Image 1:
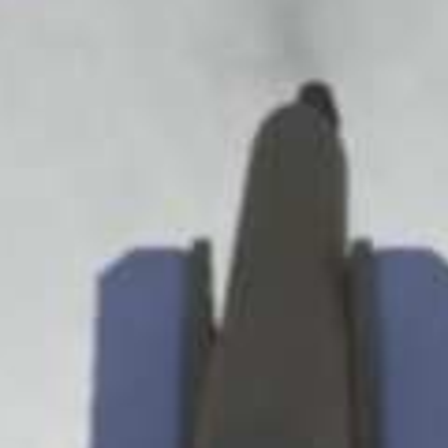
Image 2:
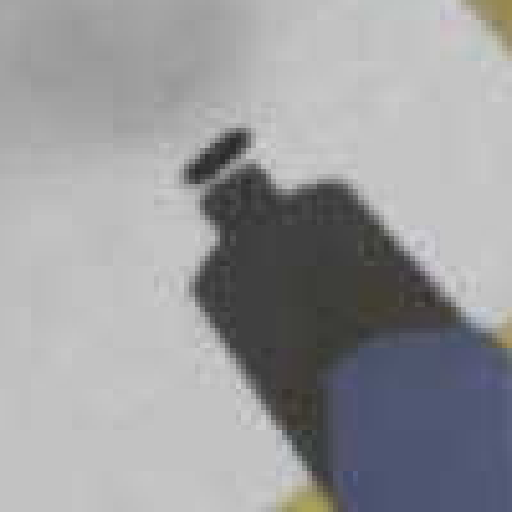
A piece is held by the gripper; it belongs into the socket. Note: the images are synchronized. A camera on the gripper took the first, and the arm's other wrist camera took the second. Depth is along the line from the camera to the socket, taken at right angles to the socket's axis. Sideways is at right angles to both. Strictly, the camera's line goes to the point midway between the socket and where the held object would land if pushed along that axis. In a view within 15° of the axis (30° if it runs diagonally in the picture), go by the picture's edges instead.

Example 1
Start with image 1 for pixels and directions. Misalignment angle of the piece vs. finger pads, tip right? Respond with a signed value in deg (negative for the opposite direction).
3
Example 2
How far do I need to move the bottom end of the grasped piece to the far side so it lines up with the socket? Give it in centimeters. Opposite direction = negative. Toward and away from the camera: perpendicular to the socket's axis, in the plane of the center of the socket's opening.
-0.04
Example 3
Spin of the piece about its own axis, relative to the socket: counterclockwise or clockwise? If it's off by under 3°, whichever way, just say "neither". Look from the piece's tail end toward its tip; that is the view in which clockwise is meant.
clockwise
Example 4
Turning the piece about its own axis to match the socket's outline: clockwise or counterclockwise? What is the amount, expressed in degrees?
counterclockwise, 12°
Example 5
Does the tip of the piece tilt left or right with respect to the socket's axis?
right
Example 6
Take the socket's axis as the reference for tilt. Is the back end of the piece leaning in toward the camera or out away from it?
toward
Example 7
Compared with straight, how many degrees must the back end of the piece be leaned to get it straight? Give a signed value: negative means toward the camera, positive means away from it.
+3°
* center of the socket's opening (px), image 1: [319, 110]
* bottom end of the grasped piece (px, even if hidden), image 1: [301, 138]
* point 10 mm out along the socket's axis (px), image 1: [321, 191]
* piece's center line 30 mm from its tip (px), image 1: [278, 405]
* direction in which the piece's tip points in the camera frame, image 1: [0.05, -0.55, 0.83]
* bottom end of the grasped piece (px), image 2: [229, 186]
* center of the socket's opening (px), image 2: [217, 158]
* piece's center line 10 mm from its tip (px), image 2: [326, 313]
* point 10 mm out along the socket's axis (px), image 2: [306, 291]
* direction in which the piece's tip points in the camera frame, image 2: [-0.49, -0.63, 0.60]
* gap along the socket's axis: 0.29 cm
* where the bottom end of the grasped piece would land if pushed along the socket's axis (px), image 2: [204, 149]
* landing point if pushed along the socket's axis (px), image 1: [301, 116]
